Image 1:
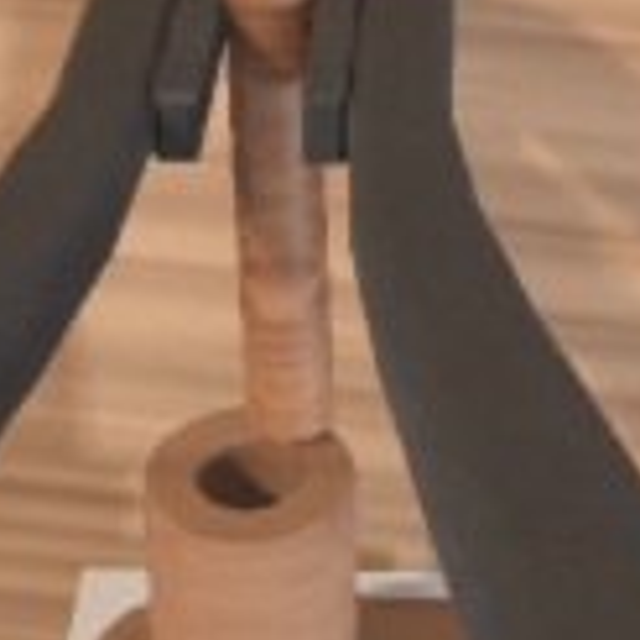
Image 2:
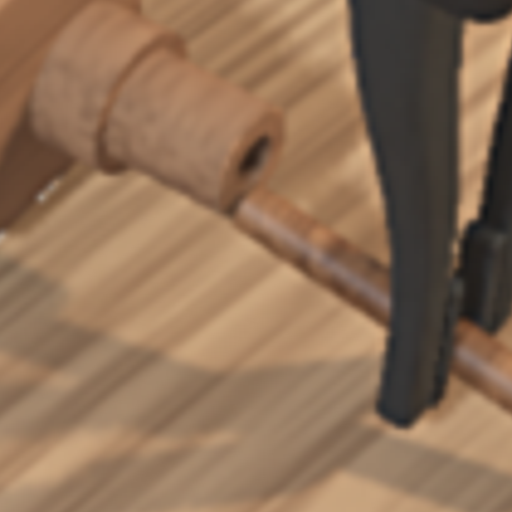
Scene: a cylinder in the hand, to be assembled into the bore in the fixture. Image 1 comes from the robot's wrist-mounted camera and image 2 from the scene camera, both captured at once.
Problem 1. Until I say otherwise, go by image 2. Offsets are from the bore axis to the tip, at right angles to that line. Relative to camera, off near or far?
Far
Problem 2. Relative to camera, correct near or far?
Near
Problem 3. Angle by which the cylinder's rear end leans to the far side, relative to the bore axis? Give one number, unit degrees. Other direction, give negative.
11
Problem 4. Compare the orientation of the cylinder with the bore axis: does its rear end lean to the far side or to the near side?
far side
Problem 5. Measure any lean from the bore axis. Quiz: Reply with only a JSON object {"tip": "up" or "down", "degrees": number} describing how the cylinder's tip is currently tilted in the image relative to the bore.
{"tip": "up", "degrees": 6}
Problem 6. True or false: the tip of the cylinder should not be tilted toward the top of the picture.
True
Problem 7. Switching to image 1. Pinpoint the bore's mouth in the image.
(249, 471)
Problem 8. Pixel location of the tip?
(291, 423)
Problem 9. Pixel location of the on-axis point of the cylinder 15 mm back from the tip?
(279, 188)
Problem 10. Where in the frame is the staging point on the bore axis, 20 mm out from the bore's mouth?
(240, 186)
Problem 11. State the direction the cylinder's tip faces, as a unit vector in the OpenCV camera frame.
[0.03, 0.97, 0.23]
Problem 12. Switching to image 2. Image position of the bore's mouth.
(253, 163)
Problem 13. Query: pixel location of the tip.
(244, 203)
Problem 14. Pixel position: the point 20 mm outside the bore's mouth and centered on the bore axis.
(415, 249)
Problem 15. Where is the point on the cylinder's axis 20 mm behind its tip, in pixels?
(404, 310)
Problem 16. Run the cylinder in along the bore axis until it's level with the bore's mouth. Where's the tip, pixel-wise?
(240, 200)
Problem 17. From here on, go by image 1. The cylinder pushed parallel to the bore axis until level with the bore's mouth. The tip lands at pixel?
(291, 431)
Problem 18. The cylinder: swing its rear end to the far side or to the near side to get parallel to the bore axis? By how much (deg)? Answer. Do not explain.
13° to the near side
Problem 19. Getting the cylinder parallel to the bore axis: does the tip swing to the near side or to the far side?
far side
